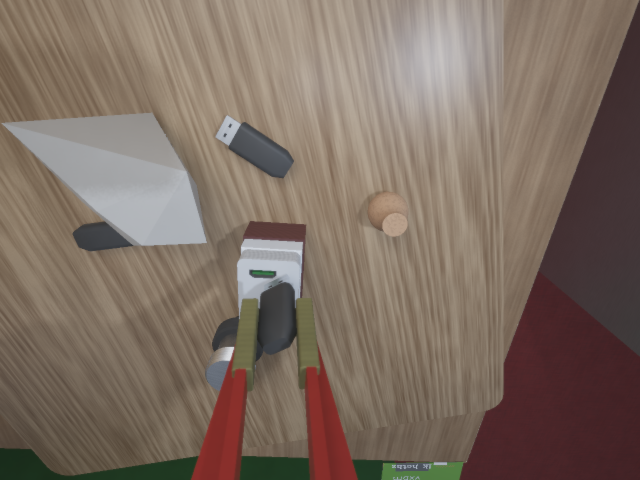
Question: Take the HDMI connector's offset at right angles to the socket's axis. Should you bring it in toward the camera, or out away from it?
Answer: In toward the camera

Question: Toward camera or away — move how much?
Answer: 2.3 mm toward the camera.

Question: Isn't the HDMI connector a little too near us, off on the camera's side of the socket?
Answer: No

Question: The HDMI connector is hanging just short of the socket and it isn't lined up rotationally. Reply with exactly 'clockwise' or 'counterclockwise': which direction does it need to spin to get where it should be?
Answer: clockwise

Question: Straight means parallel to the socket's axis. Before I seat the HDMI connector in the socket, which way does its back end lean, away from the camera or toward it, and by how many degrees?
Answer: Away from the camera, by 5 degrees.

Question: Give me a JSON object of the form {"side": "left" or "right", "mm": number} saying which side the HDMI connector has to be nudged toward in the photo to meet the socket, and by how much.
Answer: {"side": "left", "mm": 8.7}

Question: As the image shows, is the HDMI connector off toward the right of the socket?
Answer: Yes

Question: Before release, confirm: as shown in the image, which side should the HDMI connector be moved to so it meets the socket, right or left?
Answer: Left

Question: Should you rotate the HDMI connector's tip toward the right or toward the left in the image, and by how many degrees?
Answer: Toward the right, 7°

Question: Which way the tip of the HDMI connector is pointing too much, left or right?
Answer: It points too much to the left.

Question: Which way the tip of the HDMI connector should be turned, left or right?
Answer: It should be turned to the right.
